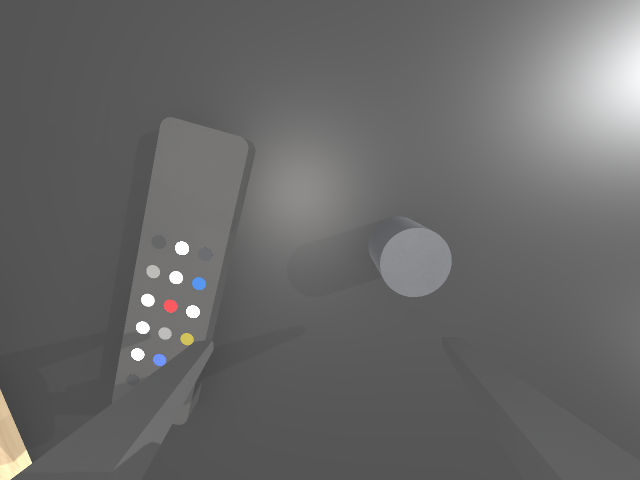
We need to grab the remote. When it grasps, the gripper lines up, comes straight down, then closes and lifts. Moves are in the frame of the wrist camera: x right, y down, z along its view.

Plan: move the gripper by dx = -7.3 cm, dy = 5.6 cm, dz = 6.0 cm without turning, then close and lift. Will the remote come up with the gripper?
No

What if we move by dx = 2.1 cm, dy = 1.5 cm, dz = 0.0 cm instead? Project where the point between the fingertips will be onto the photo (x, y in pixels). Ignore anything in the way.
(377, 379)

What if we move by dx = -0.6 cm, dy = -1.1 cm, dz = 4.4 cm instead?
(314, 297)

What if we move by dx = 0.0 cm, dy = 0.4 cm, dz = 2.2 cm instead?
(326, 336)

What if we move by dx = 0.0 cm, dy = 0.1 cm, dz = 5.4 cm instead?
(325, 315)

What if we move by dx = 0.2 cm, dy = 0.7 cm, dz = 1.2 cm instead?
(330, 349)

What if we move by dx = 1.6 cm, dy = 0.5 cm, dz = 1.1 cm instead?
(362, 345)

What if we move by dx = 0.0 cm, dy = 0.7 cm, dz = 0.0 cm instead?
(327, 360)

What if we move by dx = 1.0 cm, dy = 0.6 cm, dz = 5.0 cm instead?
(343, 326)
